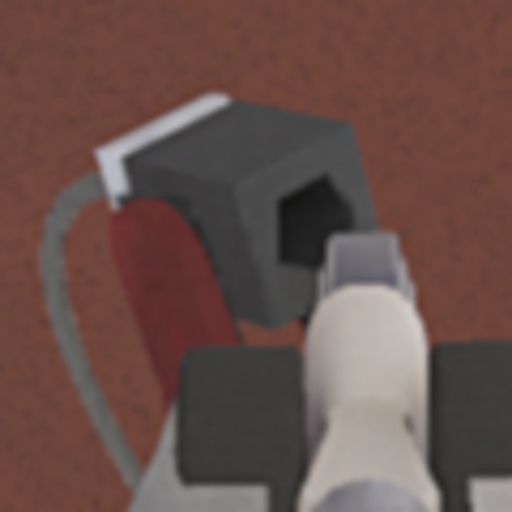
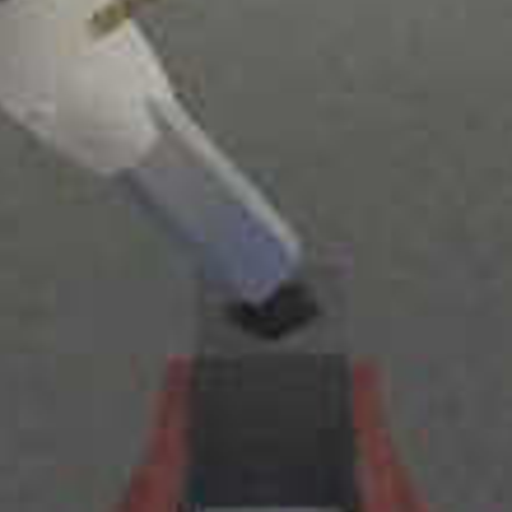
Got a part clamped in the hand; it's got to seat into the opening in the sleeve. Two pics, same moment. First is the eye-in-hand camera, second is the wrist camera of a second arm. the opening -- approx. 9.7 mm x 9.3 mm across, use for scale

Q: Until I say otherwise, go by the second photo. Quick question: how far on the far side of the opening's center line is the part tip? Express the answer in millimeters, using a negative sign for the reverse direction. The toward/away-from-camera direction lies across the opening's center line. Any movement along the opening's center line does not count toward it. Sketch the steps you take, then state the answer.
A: The second photo: tip at (268, 273), opening at (271, 305)
The first photo: tip at (364, 270), opening at (315, 227)
Let g be the gap along the axis, d the offset away from the second photo's camera, and s the offset to the right in the second photo
s ≈ -0.2 mm
In the second photo it looks 2.9 mm out along the axis: 0.8 g + 0.6 d = 2.9
In the first photo it looks 5.3 mm out along the axis: 0.65 g - 0.46 d + 0.61 s = 5.3
Solving: g = 6.1 mm, d = -3.2 mm
Answer: -3.2
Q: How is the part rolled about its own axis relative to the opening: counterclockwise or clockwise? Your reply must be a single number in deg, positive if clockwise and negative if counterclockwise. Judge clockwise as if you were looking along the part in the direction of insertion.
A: 13
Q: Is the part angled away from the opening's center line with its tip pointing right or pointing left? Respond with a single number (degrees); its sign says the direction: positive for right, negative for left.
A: 39
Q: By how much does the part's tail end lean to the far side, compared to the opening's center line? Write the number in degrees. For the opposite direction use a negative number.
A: 6
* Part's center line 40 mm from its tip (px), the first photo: (368, 458)
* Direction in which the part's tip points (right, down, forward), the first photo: [-0.04, -0.31, 0.95]
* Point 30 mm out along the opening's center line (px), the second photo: (271, 23)
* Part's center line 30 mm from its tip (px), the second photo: (46, 36)
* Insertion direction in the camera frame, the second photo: [0.00, 0.88, 0.48]
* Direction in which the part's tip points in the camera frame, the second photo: [0.63, 0.71, 0.30]
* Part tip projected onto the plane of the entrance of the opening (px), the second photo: (269, 326)
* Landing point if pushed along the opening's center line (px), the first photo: (322, 259)
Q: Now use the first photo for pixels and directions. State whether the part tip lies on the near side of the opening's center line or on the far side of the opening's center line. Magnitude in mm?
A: Far side, 1.8 mm
